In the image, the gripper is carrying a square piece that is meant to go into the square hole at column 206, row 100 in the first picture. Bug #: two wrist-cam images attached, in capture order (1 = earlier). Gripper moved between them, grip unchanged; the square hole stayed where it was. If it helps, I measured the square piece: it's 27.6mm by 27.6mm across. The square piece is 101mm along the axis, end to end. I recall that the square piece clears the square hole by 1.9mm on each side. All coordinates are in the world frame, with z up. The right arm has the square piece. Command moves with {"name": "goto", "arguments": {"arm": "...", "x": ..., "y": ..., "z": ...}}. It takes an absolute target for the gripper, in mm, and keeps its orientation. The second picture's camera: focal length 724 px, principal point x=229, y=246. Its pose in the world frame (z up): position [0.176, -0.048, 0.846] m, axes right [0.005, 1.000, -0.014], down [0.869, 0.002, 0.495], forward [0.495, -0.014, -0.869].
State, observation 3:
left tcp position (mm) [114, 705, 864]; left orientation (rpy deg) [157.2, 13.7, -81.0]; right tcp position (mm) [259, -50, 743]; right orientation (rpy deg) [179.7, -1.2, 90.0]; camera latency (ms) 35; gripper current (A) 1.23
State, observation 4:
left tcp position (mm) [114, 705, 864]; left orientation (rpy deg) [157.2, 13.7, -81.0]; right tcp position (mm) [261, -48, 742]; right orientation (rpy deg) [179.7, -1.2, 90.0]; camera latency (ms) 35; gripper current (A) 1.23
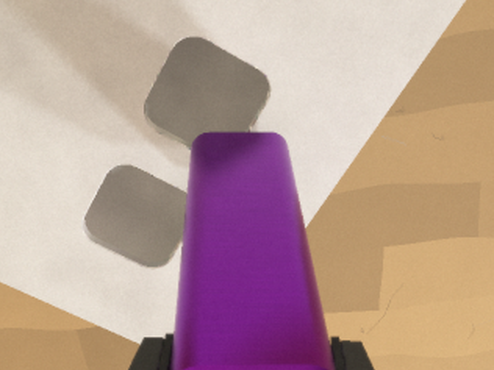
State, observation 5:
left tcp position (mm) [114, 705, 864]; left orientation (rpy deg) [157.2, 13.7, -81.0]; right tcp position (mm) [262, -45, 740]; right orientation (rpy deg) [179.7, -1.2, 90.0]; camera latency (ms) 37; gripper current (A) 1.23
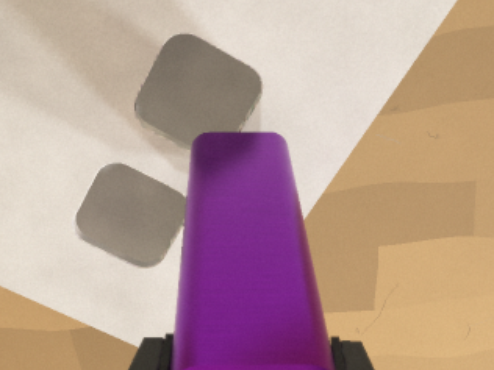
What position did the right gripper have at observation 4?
[261, -48, 742]

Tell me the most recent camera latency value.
37 ms

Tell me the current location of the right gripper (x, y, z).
[262, -45, 740]

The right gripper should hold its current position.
{"name": "goto", "arguments": {"arm": "right", "x": 262, "y": -45, "z": 740}}
